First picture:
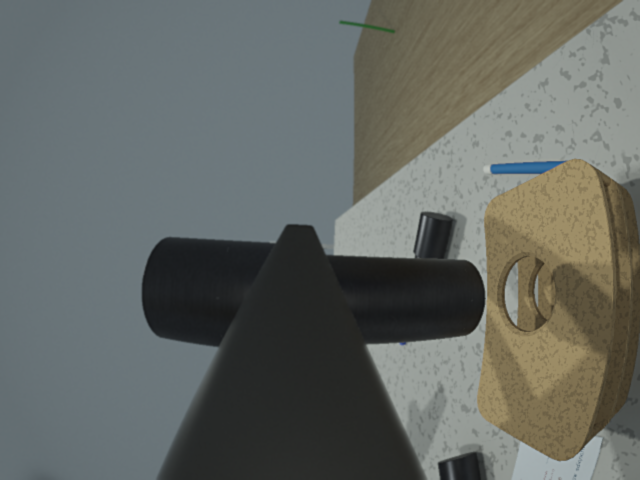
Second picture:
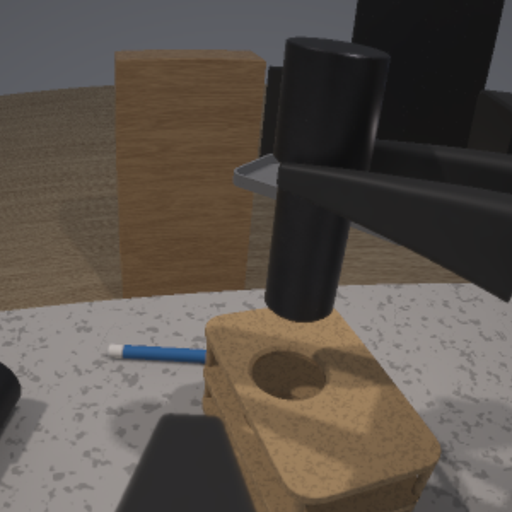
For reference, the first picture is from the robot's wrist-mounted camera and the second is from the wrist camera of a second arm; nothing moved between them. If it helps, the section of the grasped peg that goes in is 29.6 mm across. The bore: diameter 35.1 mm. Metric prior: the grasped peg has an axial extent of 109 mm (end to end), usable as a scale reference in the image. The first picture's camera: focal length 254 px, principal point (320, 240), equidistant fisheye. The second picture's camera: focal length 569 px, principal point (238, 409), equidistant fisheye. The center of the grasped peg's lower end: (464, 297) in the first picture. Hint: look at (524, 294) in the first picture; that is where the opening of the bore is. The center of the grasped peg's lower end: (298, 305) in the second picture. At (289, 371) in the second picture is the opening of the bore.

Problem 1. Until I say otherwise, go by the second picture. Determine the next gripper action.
It's lined up and straight, so push it straight in.
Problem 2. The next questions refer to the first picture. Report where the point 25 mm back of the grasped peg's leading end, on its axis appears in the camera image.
(408, 300)
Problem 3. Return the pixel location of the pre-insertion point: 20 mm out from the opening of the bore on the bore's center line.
(495, 297)
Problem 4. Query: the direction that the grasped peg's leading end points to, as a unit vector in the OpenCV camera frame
[1.00, 0.05, 0.08]
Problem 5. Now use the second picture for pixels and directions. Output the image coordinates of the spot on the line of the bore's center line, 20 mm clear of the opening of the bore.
(295, 337)
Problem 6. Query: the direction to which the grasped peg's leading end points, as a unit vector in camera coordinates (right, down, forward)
[-0.07, 0.71, 0.70]
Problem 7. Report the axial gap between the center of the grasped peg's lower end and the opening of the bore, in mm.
36.9 mm
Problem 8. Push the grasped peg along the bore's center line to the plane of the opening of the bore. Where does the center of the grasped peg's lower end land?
(287, 370)
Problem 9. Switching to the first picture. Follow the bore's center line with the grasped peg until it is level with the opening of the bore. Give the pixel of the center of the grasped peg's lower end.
(522, 292)
